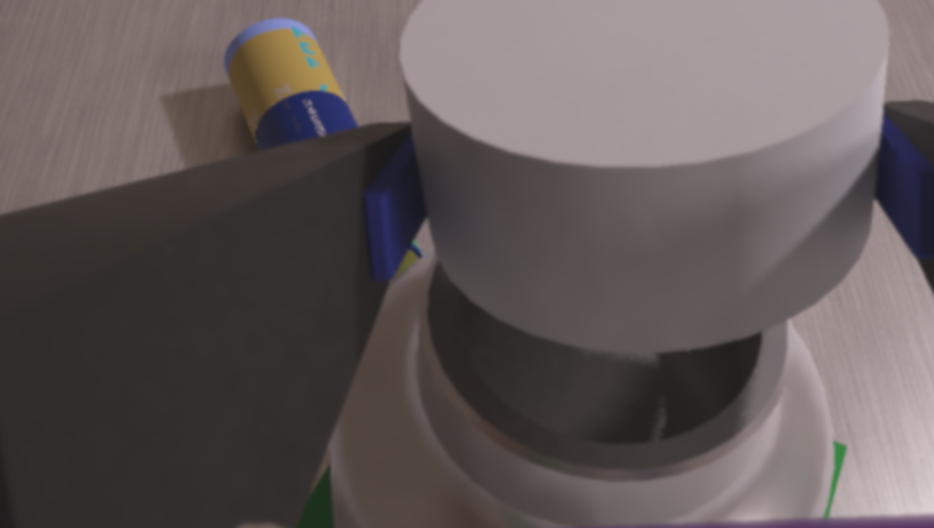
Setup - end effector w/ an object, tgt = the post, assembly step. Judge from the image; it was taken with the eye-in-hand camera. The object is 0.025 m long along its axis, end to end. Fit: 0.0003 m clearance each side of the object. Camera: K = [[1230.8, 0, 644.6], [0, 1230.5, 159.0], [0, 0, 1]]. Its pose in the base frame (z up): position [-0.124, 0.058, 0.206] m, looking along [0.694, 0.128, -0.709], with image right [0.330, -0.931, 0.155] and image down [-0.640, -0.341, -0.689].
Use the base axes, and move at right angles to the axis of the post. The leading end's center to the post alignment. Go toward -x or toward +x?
-x
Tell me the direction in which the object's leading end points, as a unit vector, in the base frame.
[-0.11, -0.24, -0.97]
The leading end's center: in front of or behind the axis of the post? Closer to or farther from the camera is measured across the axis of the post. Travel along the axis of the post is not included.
Behind
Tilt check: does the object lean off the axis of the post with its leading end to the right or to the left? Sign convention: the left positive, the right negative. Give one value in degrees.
-12.3
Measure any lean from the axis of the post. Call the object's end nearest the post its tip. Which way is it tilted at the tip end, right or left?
right
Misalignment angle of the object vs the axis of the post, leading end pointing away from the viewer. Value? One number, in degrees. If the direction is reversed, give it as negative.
-8.5
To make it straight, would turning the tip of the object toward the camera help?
No
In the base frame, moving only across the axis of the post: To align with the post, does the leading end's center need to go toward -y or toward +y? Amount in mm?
+y, 1.0 mm
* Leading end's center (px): [650, 198]
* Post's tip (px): [610, 307]
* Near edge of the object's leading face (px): [608, 352]
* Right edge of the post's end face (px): [787, 348]
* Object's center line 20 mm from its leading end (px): [644, 62]
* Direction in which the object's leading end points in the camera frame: [0.04, 0.81, 0.58]
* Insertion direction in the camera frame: [-0.15, 0.69, 0.71]
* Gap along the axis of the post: 17.3 mm
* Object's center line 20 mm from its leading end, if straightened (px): [678, 82]
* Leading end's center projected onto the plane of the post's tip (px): [630, 284]
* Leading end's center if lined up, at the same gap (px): [630, 222]
